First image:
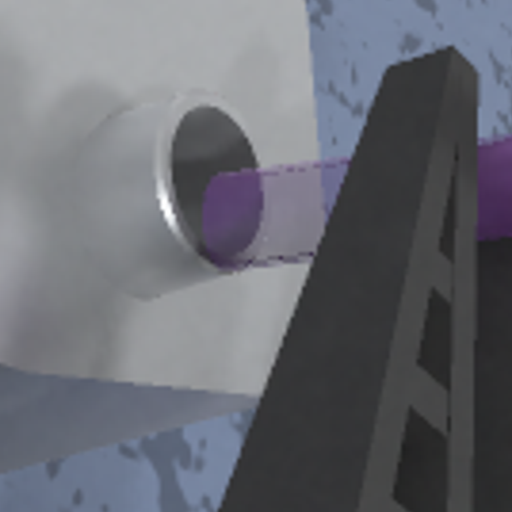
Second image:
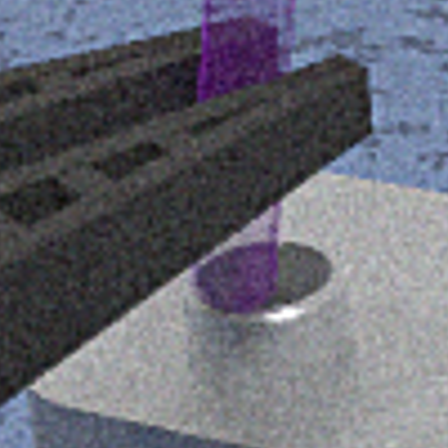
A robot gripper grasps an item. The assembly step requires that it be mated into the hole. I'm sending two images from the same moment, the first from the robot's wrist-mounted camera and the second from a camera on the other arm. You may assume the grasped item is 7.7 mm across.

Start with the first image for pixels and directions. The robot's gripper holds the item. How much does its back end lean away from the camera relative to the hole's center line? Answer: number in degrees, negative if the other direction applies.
9

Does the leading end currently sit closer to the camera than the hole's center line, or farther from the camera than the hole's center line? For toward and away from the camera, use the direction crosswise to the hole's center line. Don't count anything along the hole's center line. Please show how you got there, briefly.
The first image: leading end at [223, 222], hole at [218, 179]
The second image: leading end at [233, 283], hole at [265, 274]
Let g be the gap along the axis, d the offset away from the first image's camera, and s the offset downward in the first image
s ≈ 3.5 mm
In the first image it looks -0.5 mm out along the axis: 0.82 g + 0.57 d - 0.01 s = -0.5
In the second image it looks -2.9 mm across the axis (right is positive): 0.98 d - 0.22 s = -2.9
Solving: g = 0.9 mm, d = -2.2 mm
So: Closer

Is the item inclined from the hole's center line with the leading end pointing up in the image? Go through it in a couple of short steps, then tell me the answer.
Leading end at [223, 222]
20 mm back along its center line: [457, 191]
If it were straight, that would be at [434, 157]
The difference has a component of 40.8 px down in the image
At about 13.12 px/mm, that's 40.8 / 13.12 = 3.1 mm
Its back end leans asin(3.1 / 20) = 9° that way, so its leading end points up in the image
So: Yes

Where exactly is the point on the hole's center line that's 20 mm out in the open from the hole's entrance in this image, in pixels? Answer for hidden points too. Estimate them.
[423, 113]

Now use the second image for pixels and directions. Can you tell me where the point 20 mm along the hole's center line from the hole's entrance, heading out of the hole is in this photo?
[247, 79]

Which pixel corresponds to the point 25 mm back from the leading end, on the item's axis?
[246, 60]

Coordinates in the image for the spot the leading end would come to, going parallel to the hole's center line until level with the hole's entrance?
[234, 293]

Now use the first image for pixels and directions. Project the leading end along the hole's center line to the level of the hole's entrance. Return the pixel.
[213, 225]

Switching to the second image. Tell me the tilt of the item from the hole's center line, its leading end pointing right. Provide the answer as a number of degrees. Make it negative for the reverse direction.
-7

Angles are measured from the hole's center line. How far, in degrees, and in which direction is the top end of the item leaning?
7° to the right
